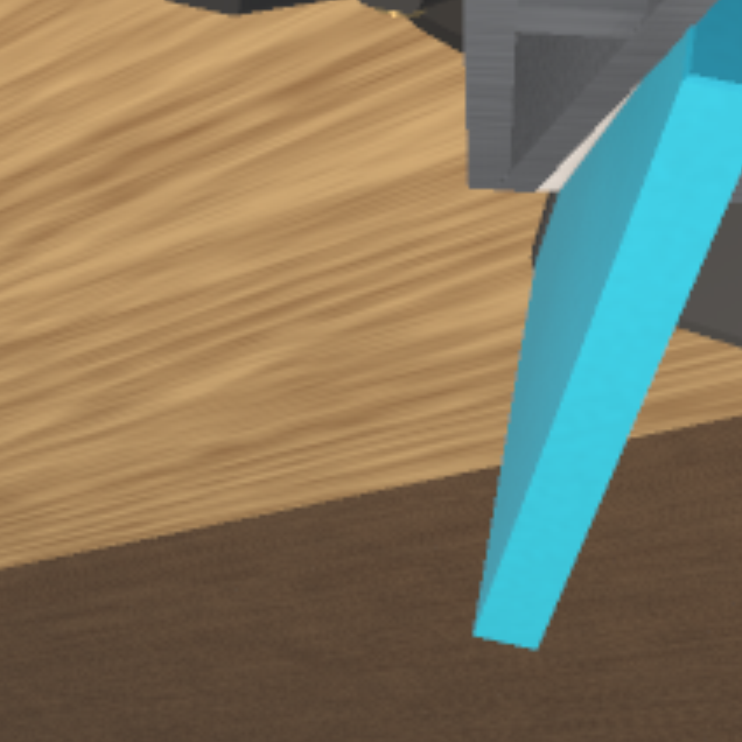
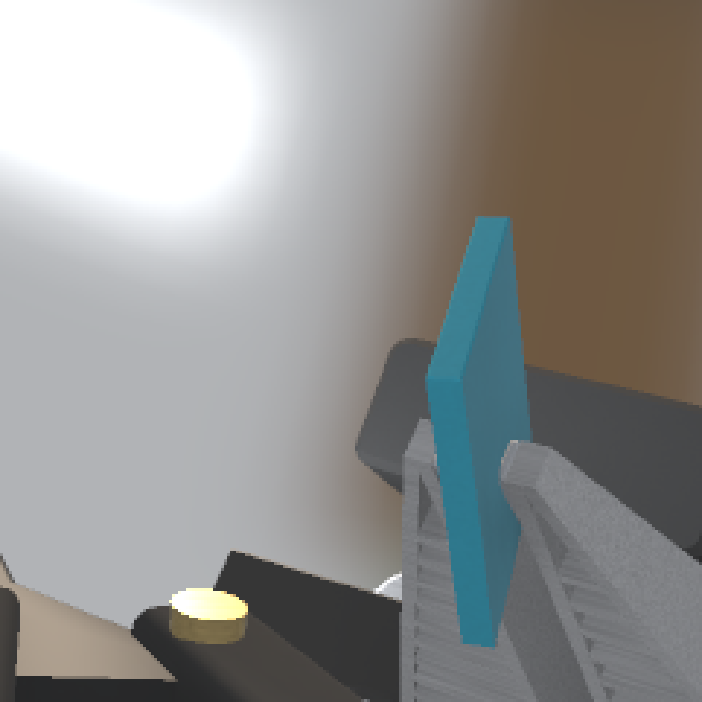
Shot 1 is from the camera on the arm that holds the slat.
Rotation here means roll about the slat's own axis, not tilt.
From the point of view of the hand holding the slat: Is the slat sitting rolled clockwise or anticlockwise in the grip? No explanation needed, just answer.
clockwise
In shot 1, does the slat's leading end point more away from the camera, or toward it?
away
